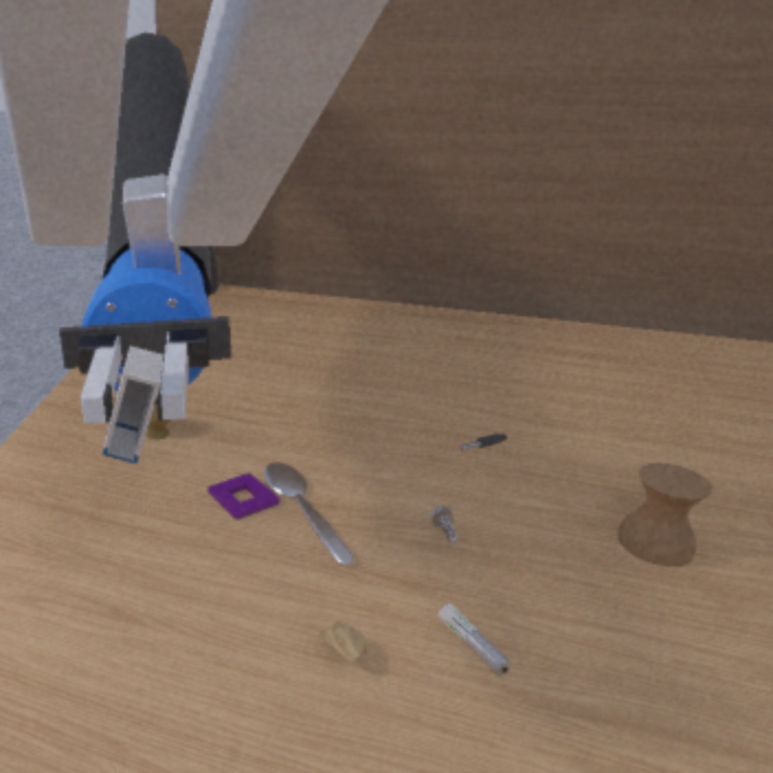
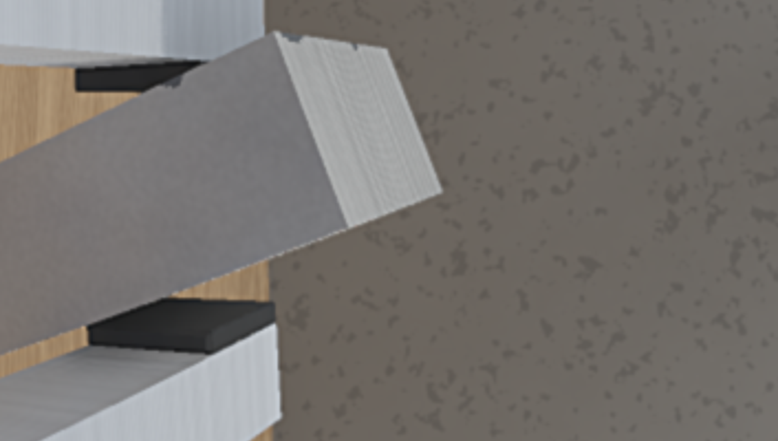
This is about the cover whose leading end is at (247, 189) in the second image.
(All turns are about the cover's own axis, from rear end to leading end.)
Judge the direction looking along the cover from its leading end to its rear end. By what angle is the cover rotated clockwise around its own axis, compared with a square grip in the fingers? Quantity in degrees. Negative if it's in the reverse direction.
20
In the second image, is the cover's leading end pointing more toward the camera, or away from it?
Away
